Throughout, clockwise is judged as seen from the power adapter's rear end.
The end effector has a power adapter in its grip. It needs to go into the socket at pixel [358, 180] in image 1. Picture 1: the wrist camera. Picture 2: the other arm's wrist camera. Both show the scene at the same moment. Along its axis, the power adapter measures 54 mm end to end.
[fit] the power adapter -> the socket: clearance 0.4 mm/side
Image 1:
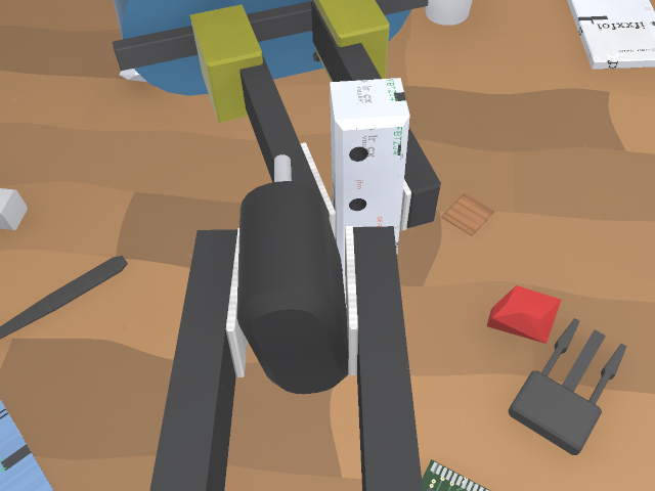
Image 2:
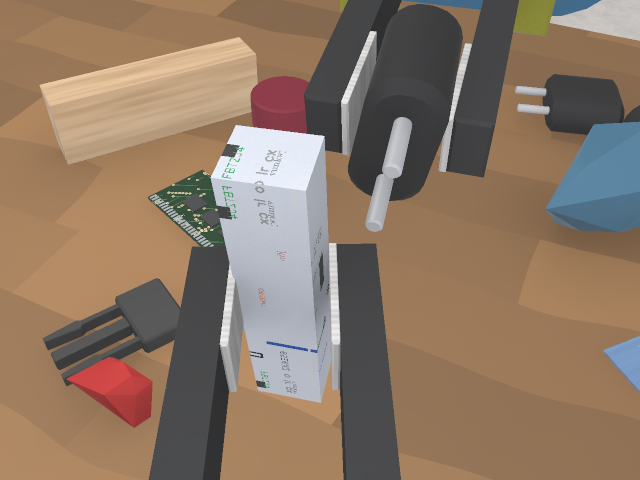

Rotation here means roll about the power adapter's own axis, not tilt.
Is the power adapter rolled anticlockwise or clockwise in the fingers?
anticlockwise

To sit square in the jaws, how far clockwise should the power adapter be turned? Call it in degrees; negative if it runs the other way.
11
